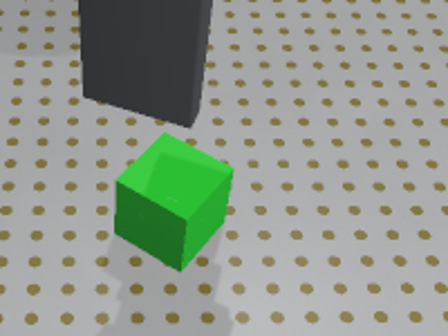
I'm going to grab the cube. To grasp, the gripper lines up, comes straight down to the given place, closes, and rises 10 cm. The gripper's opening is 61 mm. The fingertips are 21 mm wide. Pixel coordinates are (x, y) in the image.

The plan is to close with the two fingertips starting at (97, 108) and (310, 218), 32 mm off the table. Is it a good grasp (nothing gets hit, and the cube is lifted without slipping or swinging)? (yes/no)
no
